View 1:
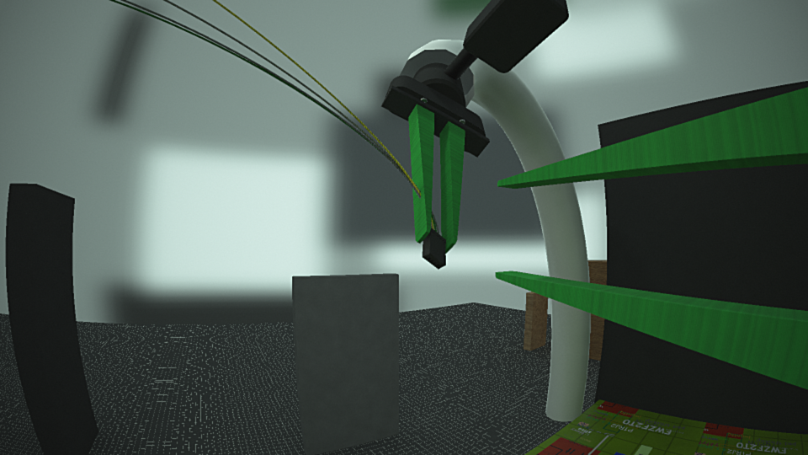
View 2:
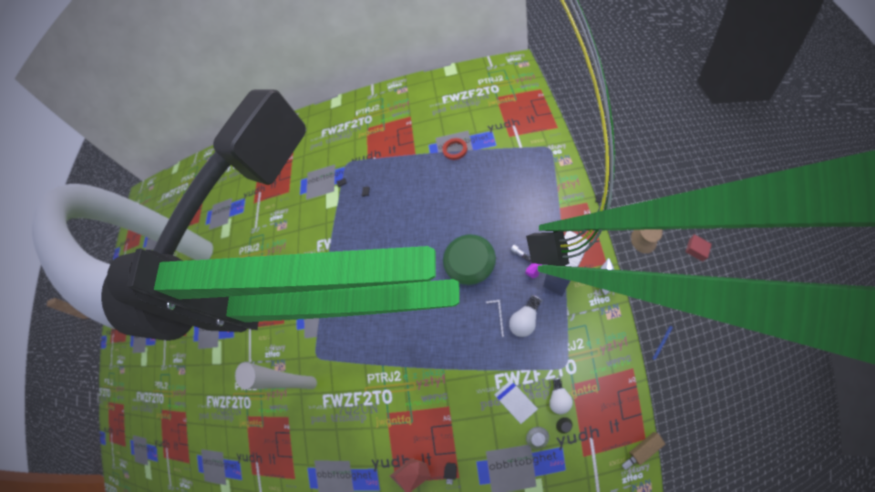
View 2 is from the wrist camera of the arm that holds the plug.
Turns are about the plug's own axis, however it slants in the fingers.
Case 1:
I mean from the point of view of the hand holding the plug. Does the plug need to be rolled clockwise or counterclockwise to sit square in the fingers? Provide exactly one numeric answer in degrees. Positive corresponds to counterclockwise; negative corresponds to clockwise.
-17
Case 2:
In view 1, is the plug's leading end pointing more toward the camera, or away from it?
toward
